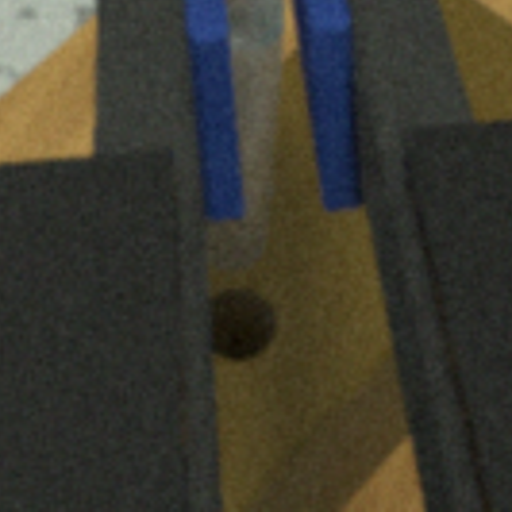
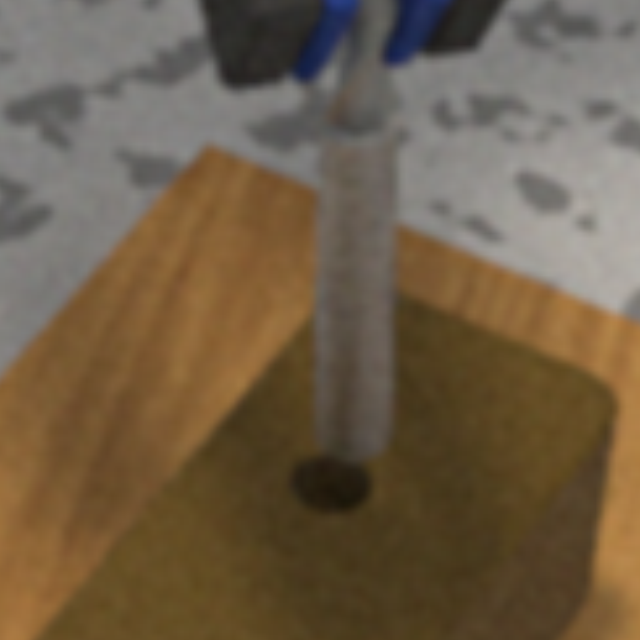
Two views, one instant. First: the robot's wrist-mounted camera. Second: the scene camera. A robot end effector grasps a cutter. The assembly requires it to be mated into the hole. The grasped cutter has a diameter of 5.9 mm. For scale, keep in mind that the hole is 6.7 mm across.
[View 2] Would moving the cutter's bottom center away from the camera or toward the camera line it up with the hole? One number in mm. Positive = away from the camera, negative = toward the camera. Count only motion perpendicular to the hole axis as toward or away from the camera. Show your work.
View 2: bottom at (352, 438), hole at (330, 483)
View 1: bottom at (231, 242), hole at (237, 324)
Let g be the gap along the axis, d the offset away from view 2's camera, and s the offset to the right in view 2
s ≈ 1.3 mm
In view 2 it looks 3.5 mm out along the axis: 0.72 g + 0.7 d = 3.5
In view 1 it looks 6.6 mm out along the axis: 0.45 g - 0.83 d + 0.32 s = 6.6
Solving: g = 7.9 mm, d = -3.2 mm
So: +3.2
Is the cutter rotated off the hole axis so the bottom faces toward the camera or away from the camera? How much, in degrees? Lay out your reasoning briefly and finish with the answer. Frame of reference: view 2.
If it were straight, the cutter would be seen about 46° from end-on
It's seen about 45° from end-on
Its tail end leans 46 - 45 = 1° toward the camera, so its bottom points away from the camera
So: away, 1 deg
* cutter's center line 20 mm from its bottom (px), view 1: (239, 110)
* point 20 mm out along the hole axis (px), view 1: (230, 202)
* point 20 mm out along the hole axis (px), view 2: (349, 292)
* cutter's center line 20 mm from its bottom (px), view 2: (356, 246)
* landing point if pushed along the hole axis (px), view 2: (344, 512)
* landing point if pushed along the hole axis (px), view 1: (234, 288)
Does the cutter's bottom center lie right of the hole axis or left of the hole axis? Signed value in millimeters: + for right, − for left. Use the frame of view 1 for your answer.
-0.1
